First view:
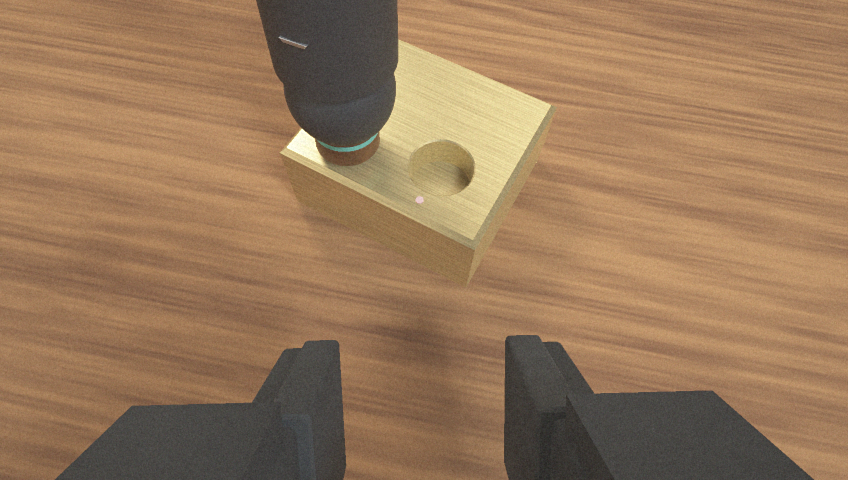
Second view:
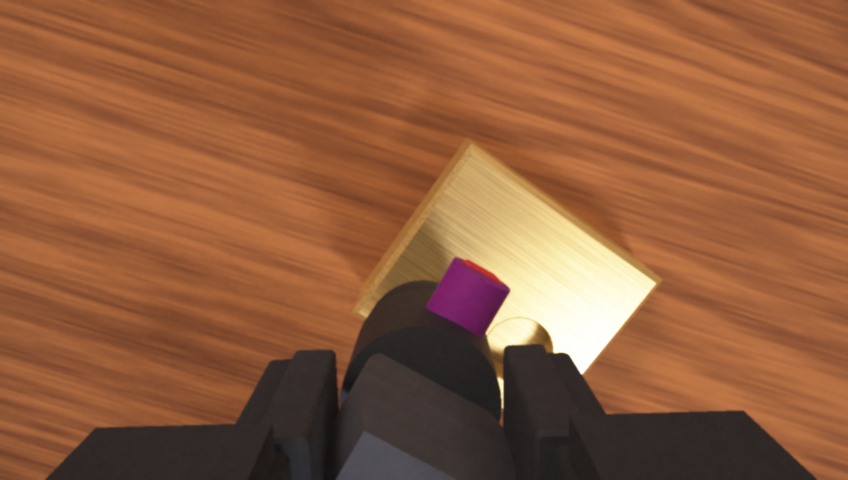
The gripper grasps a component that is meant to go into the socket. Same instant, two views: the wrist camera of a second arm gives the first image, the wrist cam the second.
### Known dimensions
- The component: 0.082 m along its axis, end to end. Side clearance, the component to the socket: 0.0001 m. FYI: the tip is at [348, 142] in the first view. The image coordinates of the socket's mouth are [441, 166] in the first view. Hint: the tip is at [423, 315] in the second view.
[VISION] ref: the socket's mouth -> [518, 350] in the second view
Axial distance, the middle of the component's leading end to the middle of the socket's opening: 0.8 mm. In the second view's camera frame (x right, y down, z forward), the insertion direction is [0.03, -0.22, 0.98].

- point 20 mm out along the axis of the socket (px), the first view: [446, 116]
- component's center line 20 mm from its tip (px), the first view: [340, 84]
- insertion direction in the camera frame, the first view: [-0.02, 0.44, 0.90]
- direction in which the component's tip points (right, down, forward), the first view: [-0.03, 0.50, 0.87]
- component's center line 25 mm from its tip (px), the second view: [422, 348]
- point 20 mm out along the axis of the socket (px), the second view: [529, 385]
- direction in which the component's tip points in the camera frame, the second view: [0.01, -0.16, 0.99]
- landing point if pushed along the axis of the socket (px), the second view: [424, 314]
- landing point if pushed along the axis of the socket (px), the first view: [348, 144]
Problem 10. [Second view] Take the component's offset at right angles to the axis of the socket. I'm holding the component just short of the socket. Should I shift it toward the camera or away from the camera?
I should shift it away from the camera.
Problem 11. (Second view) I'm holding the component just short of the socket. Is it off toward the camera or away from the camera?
It's off toward the camera.
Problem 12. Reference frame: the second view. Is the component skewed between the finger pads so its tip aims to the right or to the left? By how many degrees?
right, 1°
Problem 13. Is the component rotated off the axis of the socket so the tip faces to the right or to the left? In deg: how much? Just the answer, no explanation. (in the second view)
left, 1°
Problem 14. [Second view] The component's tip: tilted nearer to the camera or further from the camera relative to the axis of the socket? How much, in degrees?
further, 3°
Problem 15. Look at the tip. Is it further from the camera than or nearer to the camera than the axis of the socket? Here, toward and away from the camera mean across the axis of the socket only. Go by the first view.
further
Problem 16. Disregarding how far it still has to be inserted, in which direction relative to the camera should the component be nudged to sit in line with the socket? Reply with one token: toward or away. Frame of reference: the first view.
toward
